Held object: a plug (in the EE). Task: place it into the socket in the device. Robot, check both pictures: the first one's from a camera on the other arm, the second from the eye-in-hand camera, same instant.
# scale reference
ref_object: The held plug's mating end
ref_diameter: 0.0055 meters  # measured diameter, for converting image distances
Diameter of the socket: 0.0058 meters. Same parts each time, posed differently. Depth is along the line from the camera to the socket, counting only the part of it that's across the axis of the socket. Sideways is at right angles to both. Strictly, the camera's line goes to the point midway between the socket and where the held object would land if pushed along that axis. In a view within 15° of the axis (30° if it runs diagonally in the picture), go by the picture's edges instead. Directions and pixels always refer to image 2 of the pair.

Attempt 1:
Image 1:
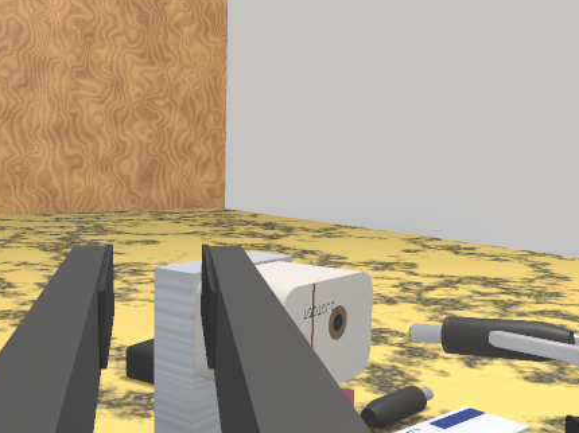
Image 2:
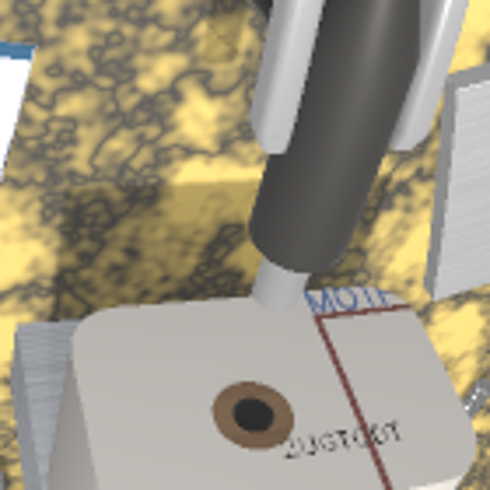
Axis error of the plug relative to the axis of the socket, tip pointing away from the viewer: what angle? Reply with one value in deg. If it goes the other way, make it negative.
+6
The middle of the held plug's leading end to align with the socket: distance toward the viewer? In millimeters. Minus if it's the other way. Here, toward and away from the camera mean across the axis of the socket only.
-2.2
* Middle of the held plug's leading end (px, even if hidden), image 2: (274,297)

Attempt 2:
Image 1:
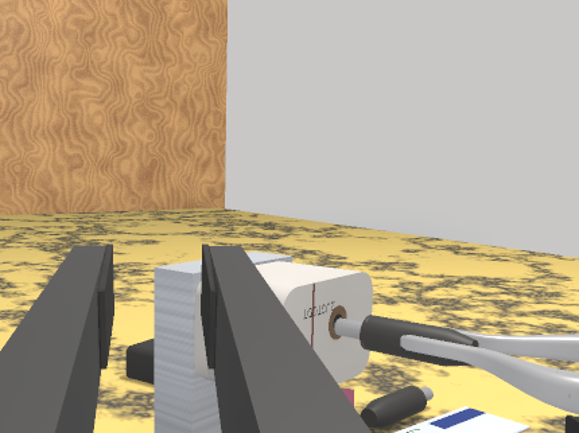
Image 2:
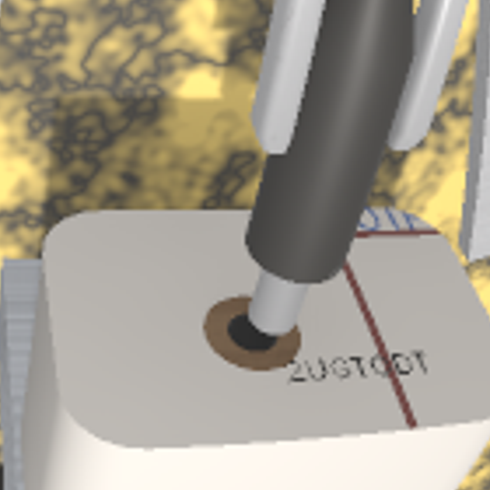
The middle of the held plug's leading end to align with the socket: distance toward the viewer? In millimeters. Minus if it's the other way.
+1.5
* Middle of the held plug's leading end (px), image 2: (270,321)

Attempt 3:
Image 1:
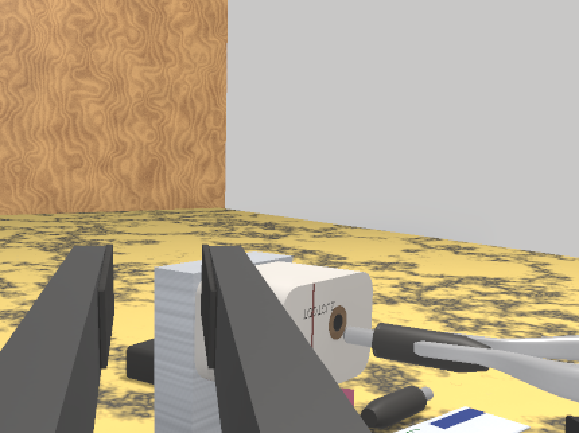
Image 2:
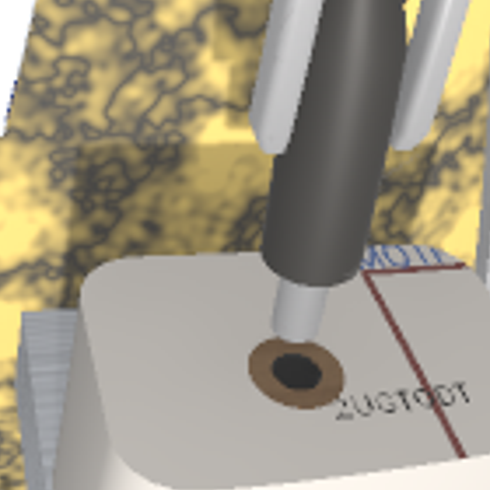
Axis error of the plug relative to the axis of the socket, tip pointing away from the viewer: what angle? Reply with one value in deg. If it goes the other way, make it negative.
+2
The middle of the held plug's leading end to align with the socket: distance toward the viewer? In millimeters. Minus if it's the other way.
+2.8
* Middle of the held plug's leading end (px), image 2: (293,330)

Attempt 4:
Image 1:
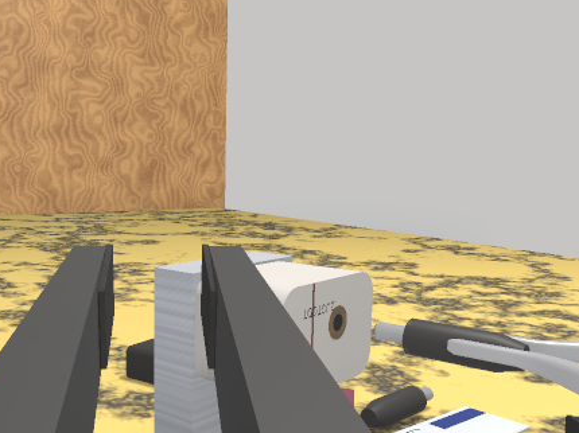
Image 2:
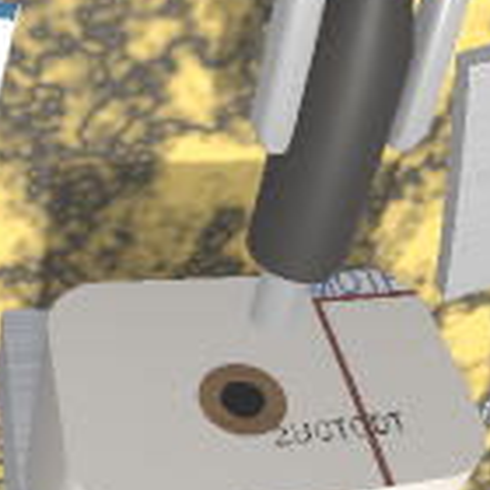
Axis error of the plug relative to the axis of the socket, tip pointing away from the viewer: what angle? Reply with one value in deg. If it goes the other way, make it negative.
0
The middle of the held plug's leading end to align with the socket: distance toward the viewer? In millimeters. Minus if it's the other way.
0.0
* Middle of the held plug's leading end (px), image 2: (271,321)

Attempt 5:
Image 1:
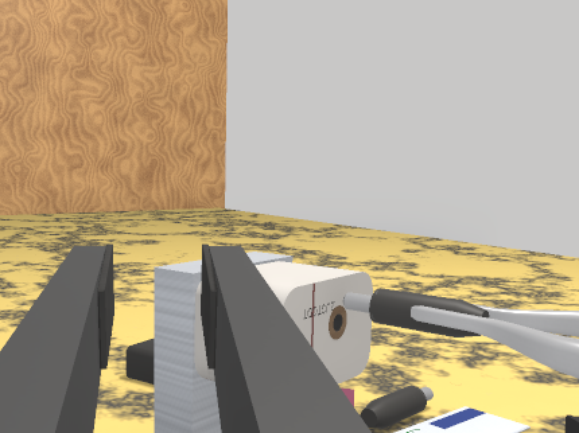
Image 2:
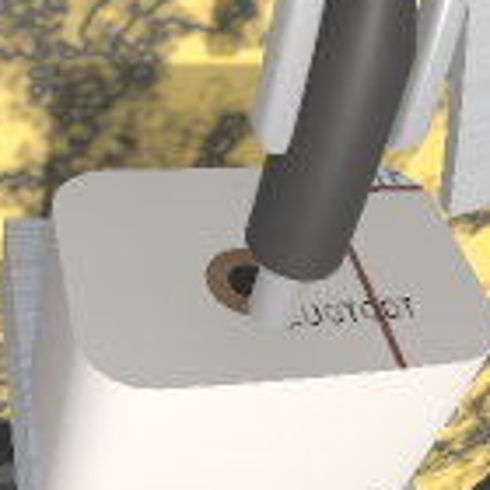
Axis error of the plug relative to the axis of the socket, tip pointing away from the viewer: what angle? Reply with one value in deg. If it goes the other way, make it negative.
0
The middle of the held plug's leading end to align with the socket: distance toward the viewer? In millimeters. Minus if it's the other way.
-6.8
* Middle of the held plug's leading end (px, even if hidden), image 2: (269,315)

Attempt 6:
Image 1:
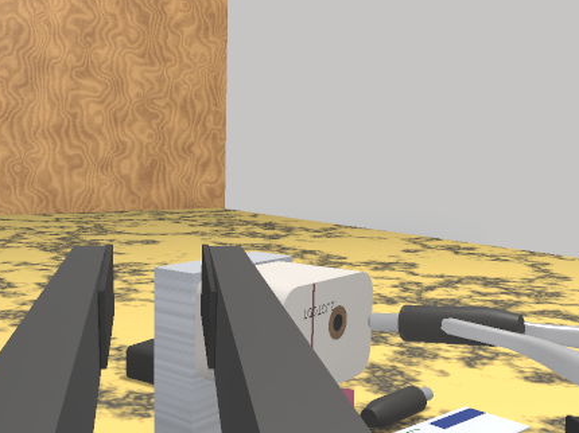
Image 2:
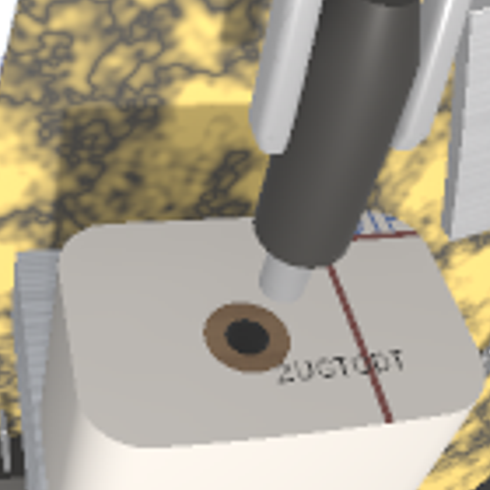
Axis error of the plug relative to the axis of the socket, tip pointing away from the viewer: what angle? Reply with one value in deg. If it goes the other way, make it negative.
+7
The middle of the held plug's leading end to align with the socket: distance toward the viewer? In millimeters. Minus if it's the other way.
-1.8
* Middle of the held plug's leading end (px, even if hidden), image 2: (280,287)
